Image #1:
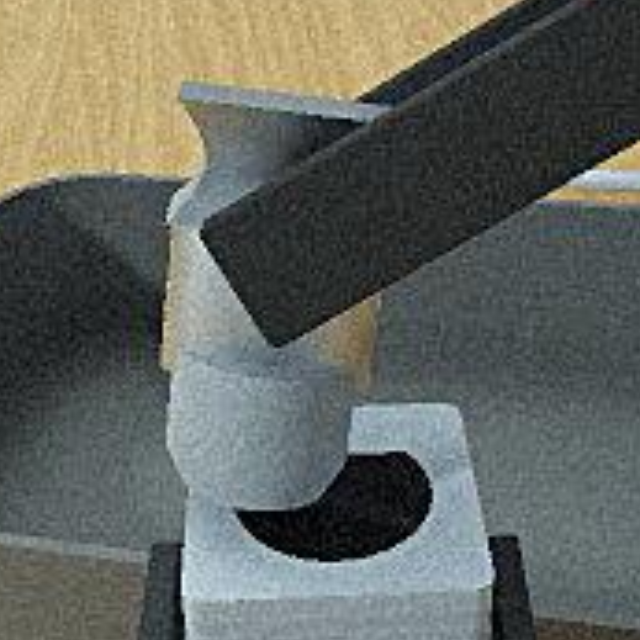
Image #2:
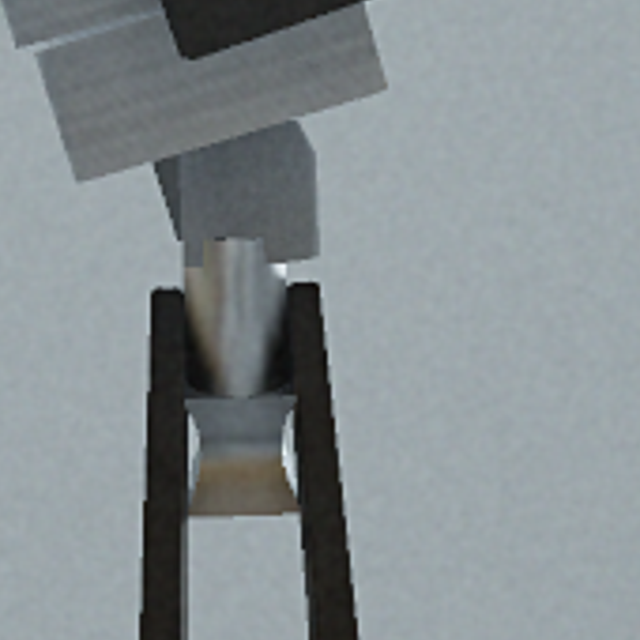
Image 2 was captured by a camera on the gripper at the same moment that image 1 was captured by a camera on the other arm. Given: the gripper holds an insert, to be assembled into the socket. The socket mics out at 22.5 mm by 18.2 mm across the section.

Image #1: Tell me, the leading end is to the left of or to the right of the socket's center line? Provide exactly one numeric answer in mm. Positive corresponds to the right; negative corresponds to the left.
-8.9
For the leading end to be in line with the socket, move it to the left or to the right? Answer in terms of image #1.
right
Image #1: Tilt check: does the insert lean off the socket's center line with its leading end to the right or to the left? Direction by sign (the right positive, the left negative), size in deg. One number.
-9
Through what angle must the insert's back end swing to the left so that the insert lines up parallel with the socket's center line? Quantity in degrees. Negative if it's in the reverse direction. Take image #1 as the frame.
9
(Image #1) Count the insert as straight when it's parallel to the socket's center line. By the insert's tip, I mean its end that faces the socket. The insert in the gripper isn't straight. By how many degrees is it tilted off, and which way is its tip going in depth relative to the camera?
15°, tip toward the camera
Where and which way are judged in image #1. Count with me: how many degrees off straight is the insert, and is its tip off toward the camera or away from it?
15 degrees, toward the camera.
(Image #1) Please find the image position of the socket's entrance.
(332, 492)
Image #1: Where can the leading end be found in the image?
(253, 478)
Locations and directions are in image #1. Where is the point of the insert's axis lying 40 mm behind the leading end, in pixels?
(295, 121)
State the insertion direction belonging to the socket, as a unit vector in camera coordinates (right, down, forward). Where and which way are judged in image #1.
[0.00, 0.82, 0.57]
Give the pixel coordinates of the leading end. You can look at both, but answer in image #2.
(228, 123)
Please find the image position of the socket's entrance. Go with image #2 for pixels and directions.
(227, 114)
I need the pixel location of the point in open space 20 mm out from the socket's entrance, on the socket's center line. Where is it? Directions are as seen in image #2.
(279, 283)
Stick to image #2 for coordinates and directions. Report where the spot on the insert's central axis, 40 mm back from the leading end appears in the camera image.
(242, 469)
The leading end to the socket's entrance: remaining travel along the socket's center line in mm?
2.3 mm
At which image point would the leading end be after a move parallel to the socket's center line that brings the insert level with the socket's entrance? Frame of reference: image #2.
(223, 104)
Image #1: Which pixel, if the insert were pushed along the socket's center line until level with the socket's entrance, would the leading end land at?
(254, 494)
